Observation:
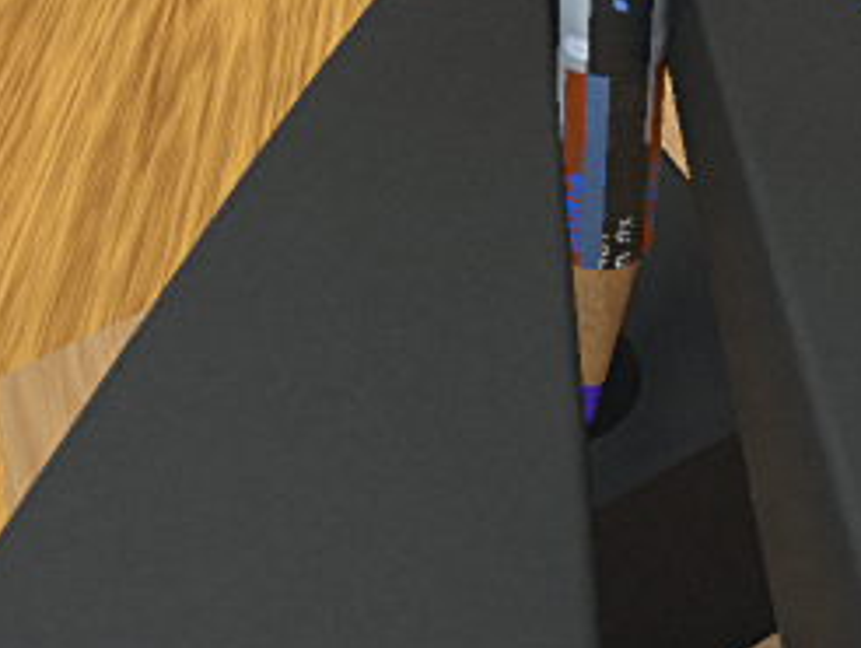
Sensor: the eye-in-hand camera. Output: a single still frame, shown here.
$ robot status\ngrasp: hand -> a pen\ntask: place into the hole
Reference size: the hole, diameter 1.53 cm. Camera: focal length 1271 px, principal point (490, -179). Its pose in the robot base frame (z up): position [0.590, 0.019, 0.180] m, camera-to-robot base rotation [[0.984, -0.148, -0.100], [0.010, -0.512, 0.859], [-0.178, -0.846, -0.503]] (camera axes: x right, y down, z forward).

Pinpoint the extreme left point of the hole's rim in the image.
(500, 394)
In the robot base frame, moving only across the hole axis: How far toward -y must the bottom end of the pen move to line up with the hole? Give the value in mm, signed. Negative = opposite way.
-5.0
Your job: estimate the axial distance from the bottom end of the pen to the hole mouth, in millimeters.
0.3
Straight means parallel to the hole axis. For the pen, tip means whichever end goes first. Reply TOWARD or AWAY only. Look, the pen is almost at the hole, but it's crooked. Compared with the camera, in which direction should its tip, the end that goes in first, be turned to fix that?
AWAY
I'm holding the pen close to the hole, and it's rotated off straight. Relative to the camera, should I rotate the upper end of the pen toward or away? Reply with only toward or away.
toward
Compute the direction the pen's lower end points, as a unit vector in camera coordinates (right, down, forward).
[0.00, 0.90, 0.43]
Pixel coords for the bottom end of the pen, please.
(587, 417)
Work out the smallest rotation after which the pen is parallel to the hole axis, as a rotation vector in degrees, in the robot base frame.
[6, -10, 0]
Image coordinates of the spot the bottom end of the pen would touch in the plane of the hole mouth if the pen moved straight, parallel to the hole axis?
(588, 418)
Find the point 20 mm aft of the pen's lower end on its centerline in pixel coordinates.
(594, 270)
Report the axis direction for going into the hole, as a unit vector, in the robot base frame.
[0.00, 0.00, -1.00]
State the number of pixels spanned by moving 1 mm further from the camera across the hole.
8.3
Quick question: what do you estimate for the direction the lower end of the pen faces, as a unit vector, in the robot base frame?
[-0.18, -0.10, -0.98]
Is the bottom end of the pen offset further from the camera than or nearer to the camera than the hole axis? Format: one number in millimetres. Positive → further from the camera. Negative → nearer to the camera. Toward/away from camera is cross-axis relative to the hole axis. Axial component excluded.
-5.2
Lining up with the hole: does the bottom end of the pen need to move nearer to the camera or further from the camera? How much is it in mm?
5.2 mm further
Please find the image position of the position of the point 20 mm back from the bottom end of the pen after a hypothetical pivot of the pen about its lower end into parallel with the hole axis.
(558, 288)
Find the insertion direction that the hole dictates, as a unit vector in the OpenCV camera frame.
[0.18, 0.85, 0.50]
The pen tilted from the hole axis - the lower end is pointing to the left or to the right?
Left
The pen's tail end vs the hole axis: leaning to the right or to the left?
Right
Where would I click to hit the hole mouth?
(570, 377)
